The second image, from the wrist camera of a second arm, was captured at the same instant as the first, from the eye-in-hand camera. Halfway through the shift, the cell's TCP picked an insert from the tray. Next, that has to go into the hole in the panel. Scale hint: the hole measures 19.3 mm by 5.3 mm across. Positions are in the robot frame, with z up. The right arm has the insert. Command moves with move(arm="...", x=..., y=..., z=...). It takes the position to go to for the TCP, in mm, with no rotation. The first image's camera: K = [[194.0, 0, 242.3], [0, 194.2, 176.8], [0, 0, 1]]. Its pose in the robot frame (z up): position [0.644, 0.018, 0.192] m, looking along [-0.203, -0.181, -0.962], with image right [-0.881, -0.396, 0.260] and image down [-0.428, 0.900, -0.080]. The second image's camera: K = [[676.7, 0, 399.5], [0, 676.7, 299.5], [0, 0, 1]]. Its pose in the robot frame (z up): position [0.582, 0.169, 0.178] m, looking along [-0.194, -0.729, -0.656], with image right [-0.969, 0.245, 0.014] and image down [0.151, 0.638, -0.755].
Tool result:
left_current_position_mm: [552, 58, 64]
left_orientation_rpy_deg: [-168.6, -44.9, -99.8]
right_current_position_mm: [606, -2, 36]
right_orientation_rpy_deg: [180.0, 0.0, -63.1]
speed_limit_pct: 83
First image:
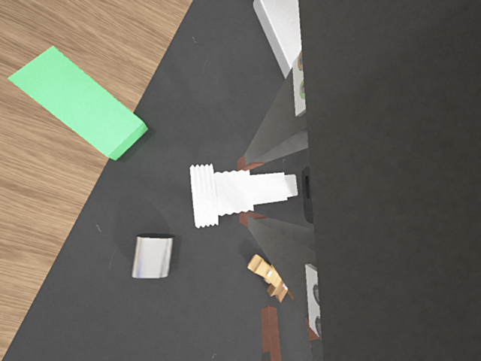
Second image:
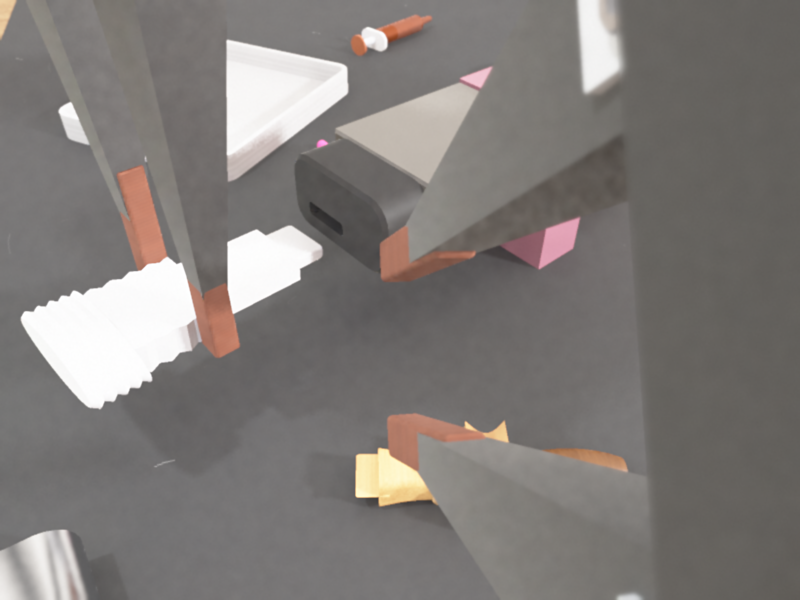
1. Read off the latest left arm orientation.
[-168.6, -44.9, -99.8]
